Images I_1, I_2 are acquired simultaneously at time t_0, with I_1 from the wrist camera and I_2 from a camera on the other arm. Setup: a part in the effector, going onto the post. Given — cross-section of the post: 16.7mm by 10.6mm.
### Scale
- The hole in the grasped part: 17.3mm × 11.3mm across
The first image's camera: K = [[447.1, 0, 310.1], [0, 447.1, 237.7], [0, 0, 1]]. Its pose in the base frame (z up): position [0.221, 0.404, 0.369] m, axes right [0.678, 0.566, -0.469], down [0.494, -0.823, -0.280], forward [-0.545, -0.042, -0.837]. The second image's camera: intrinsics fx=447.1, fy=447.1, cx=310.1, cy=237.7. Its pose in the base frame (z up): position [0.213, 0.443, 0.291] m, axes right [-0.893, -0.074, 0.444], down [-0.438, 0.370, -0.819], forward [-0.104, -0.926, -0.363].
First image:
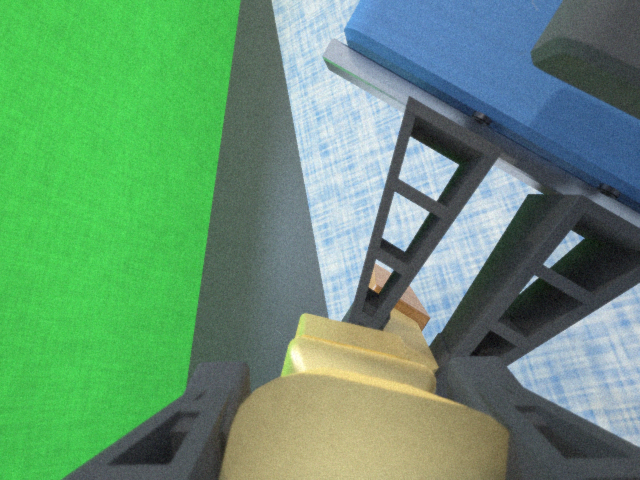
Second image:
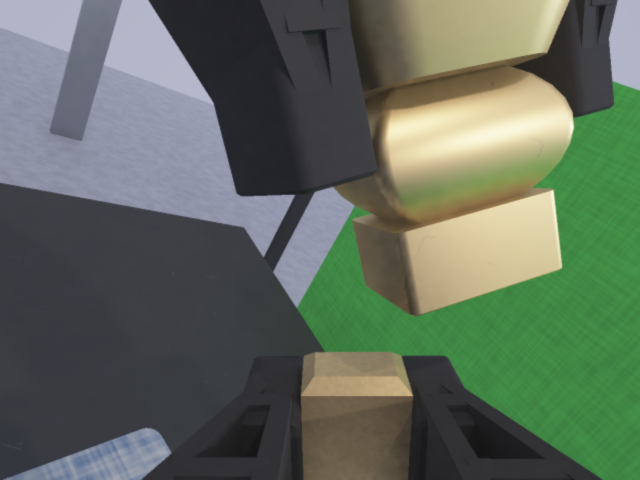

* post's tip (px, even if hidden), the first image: (400, 368)
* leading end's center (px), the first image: (342, 358)
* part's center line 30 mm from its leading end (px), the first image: (352, 446)
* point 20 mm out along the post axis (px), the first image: (406, 398)
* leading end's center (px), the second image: (456, 277)
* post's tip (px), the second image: (354, 363)
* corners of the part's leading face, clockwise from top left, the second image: (363, 285), (487, 248), (566, 268), (413, 319)
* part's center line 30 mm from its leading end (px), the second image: (423, 75)
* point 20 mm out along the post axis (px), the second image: (356, 244)
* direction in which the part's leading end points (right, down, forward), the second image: [0.22, 0.96, 0.20]
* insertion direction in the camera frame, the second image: [0.02, 0.95, 0.31]
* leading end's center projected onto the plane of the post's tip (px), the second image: (449, 356)
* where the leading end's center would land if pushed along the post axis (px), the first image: (345, 342)
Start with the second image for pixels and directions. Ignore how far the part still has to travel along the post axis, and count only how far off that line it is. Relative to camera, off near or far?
Far
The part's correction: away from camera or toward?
Toward the camera.
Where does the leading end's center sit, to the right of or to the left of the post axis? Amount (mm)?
right, 14.7 mm
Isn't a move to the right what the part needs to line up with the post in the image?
No
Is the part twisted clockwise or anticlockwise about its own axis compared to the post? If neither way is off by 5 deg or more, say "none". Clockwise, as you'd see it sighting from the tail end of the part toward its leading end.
anticlockwise
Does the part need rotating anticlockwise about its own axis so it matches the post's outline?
no
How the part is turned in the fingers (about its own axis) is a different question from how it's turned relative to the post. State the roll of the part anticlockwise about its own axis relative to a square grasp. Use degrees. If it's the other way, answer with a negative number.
-15
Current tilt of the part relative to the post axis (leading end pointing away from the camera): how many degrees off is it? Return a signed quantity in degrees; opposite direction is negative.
-4
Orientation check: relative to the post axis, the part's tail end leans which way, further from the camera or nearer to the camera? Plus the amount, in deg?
further, 4 deg
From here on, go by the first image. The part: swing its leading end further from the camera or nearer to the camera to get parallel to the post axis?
further
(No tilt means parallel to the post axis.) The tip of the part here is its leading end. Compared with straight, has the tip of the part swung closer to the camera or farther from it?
closer
